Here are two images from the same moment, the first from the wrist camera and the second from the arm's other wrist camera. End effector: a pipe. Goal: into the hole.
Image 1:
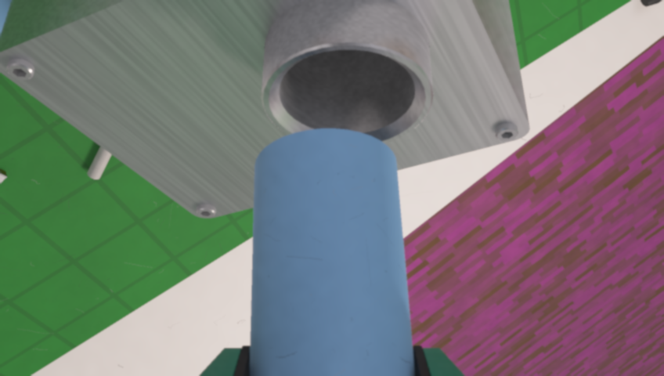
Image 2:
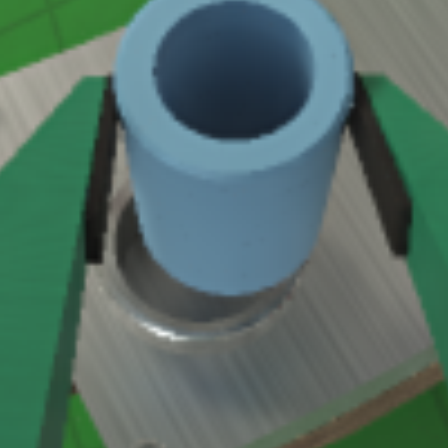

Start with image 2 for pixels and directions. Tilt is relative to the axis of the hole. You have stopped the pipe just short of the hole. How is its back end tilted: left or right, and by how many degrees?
Left, 2°

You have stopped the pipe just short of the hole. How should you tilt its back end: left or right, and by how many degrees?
Right, 2°

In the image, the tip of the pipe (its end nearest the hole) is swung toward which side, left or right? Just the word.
right

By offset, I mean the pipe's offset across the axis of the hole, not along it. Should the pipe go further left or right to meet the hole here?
left

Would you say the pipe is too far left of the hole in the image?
No
